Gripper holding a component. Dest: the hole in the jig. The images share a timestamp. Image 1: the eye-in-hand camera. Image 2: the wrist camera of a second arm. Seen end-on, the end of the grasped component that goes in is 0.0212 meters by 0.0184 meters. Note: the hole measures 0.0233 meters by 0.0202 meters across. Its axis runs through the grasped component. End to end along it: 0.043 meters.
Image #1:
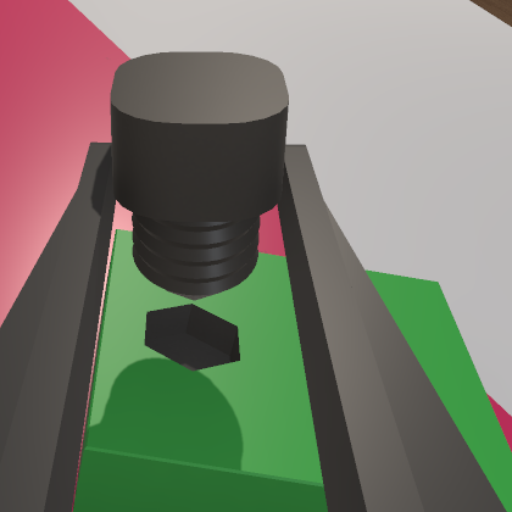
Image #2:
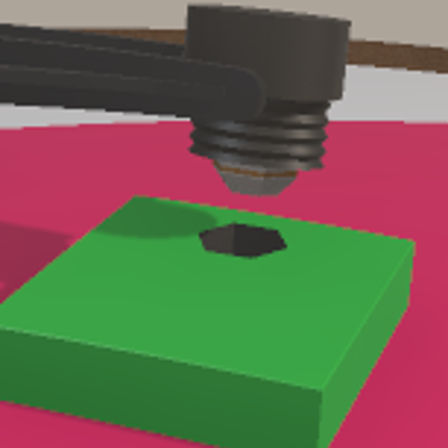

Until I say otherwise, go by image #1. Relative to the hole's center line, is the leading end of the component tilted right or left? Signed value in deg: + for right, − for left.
10
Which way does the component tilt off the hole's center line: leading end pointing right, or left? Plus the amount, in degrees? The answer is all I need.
right, 10 degrees
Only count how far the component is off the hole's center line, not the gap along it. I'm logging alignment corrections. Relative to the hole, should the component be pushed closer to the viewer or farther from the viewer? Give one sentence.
It should be pushed closer to the viewer.
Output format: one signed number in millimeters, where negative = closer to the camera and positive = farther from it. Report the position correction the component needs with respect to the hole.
-1.2
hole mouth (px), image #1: [192, 335]
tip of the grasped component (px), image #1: [194, 283]
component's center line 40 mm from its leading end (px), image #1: [198, 101]
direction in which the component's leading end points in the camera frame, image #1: [0.01, 0.87, 0.49]
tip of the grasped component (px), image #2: [252, 191]
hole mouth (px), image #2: [242, 240]
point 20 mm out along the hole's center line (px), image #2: [244, 162]
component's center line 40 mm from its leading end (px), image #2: [268, 26]
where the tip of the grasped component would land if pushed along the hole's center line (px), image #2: [250, 238]
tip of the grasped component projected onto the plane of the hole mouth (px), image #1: [183, 329]
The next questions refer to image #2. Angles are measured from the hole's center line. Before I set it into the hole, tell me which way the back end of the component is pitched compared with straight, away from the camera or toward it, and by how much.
Away from the camera by 9°
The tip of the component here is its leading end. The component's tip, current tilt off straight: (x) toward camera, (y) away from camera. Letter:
x
